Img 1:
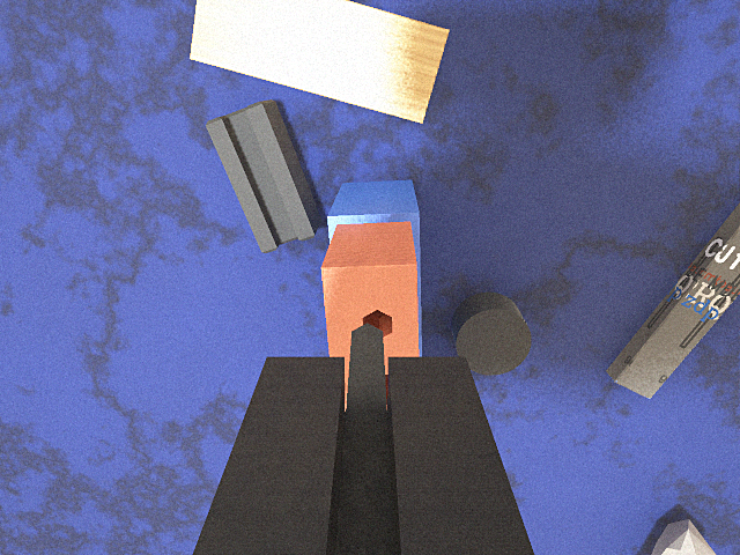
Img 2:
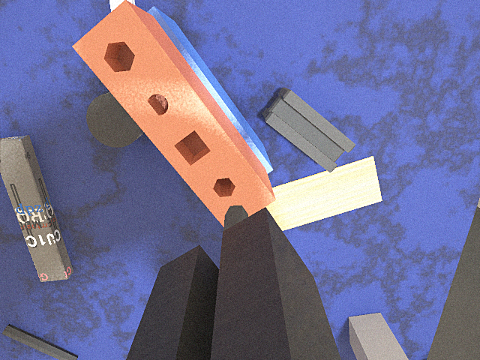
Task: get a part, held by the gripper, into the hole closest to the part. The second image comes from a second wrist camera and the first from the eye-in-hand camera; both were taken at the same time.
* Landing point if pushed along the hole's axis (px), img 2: (235, 195)
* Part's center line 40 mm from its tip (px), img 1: (365, 483)

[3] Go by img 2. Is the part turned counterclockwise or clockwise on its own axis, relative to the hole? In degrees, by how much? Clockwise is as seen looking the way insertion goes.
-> Clockwise, 3°
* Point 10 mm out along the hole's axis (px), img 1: (376, 346)
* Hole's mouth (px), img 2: (224, 187)
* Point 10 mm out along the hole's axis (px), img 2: (223, 199)
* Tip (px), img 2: (236, 214)

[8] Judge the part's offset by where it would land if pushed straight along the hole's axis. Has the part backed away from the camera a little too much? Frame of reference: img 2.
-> Yes

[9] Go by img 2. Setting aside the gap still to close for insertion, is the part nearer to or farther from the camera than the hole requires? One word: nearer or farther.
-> farther
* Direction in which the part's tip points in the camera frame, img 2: [0.00, -0.36, 0.93]
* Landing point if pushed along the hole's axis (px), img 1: (370, 307)
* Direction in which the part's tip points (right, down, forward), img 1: [0.00, -0.36, 0.93]
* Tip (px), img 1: (367, 338)
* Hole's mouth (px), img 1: (377, 325)
